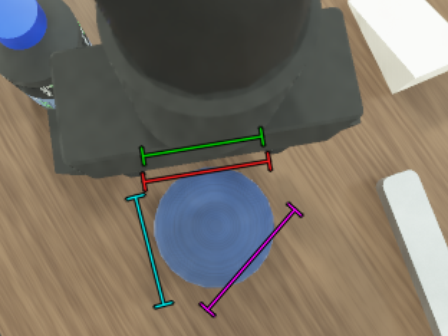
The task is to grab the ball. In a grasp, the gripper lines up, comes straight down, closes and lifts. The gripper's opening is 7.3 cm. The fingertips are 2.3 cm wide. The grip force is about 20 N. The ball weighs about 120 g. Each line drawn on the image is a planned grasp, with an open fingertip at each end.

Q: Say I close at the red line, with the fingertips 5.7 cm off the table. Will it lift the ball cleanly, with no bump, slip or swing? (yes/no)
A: no
